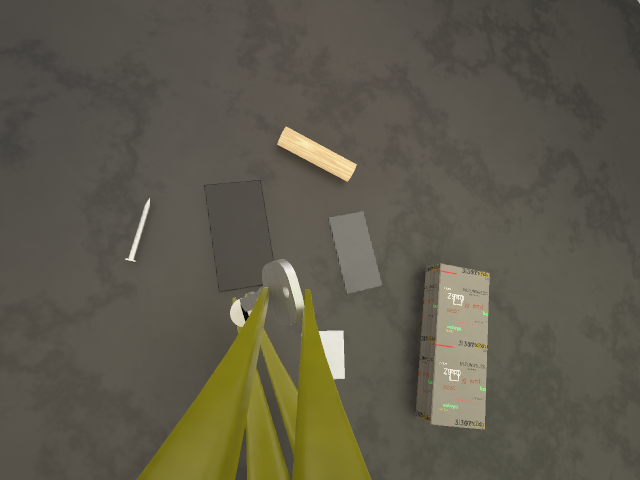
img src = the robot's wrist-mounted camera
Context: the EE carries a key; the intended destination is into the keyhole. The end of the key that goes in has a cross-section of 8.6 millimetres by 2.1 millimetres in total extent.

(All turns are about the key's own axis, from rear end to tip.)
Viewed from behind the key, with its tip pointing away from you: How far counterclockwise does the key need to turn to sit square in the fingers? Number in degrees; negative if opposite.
-21

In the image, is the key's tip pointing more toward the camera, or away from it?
away
